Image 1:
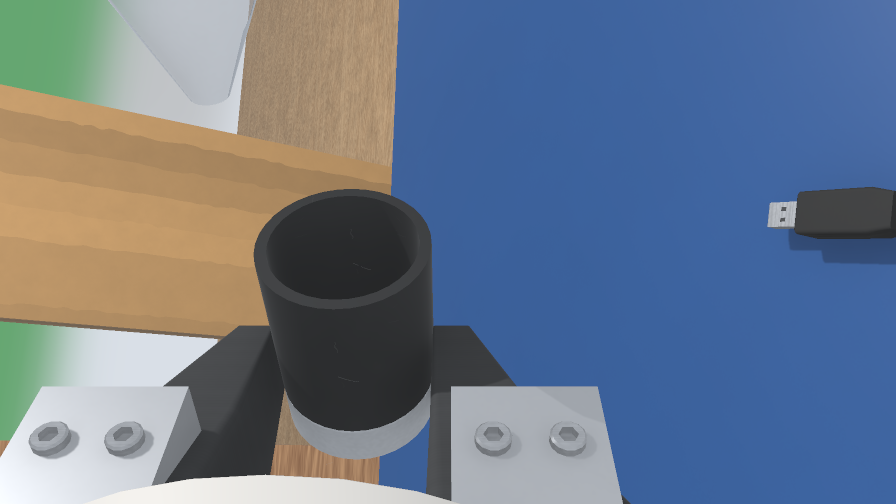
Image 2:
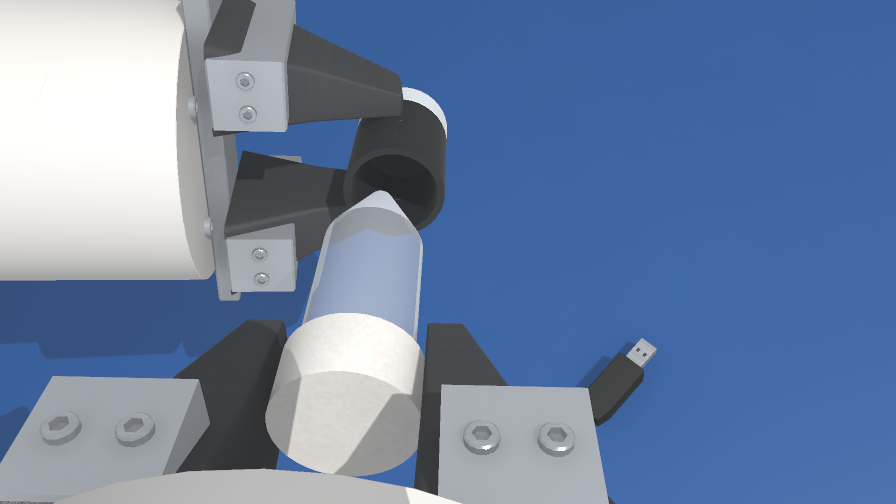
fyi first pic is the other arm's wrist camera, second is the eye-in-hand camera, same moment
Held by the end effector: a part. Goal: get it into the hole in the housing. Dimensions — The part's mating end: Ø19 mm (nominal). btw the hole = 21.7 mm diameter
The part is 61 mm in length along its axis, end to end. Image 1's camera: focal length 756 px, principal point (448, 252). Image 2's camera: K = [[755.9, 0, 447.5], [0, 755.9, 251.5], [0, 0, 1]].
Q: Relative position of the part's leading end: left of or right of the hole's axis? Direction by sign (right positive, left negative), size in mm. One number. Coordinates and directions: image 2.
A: -3

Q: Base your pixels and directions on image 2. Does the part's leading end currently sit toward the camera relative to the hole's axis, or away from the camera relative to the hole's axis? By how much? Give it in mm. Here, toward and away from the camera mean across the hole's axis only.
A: toward, 13 mm

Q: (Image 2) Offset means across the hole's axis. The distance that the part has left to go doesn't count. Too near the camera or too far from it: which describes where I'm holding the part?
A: Too near the camera.

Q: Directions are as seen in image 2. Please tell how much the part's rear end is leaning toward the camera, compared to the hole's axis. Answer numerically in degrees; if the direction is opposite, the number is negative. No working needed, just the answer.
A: -1

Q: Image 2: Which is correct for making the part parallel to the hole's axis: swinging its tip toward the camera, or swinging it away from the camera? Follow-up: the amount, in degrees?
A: away, 1 degree
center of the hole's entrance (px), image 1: (343, 243)
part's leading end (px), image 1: (209, 94)
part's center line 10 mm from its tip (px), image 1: (191, 14)
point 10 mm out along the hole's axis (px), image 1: (336, 188)
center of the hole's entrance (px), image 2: (393, 193)
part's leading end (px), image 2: (381, 200)
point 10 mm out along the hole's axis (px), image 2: (390, 215)
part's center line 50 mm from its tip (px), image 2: (353, 372)
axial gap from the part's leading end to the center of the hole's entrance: 25 mm
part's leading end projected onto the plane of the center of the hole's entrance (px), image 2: (390, 144)
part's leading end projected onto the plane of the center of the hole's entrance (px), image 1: (248, 250)
